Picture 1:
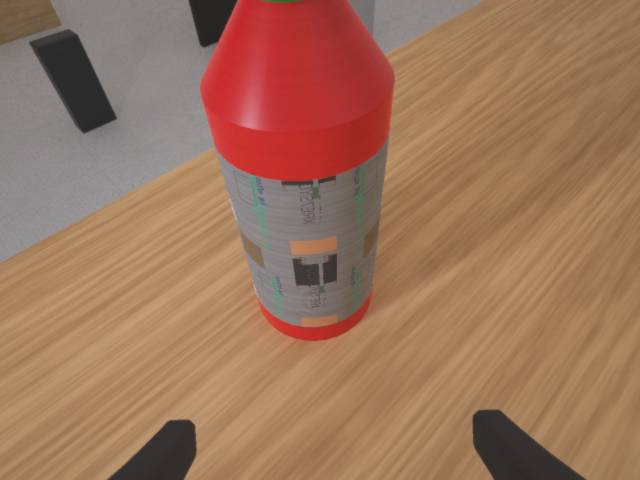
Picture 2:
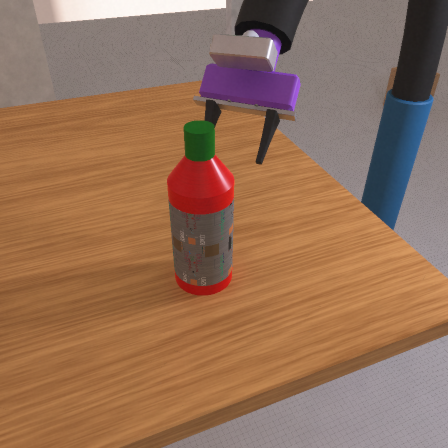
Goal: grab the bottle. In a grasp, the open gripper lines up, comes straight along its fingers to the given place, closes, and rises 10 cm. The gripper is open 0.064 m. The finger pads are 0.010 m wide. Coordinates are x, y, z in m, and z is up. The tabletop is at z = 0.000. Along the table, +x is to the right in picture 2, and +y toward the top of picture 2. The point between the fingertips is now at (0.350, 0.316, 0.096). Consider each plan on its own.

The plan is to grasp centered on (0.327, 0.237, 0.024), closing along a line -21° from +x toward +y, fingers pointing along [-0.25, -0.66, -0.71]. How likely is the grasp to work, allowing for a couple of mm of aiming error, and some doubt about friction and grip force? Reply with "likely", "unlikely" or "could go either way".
could go either way

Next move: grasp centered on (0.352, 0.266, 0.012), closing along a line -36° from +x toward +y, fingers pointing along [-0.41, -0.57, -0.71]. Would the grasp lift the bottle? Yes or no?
No
